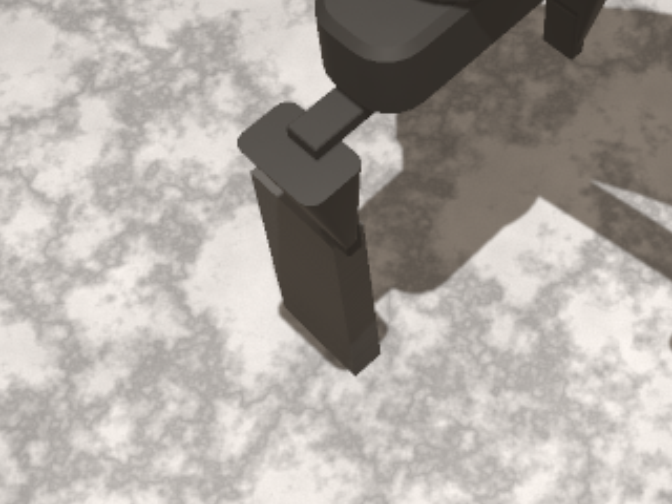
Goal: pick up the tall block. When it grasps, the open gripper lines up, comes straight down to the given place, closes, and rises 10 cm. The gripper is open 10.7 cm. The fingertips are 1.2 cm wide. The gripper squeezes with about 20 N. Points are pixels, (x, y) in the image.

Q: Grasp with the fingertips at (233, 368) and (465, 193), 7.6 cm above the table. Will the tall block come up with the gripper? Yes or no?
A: Yes
